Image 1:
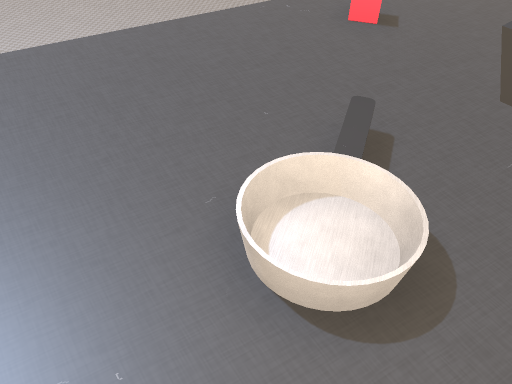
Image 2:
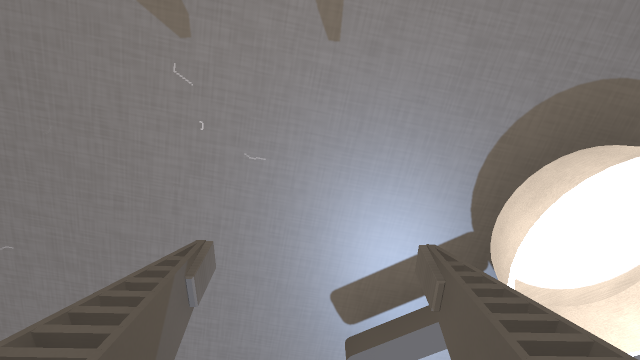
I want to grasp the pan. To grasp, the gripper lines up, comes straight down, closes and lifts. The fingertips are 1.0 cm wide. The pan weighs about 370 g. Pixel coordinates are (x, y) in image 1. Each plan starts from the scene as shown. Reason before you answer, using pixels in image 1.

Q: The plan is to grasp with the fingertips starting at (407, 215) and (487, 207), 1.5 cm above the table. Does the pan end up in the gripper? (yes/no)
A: Way in: a finger hits the pan at (416, 199).
Answer: no

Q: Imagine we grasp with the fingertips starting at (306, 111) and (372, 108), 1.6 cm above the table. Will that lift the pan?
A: Way in: clear.
The fingers overlap it by 1.6 cm from their tips.
They only catch its edge, so the first finger pushes it aside.
Answer: No
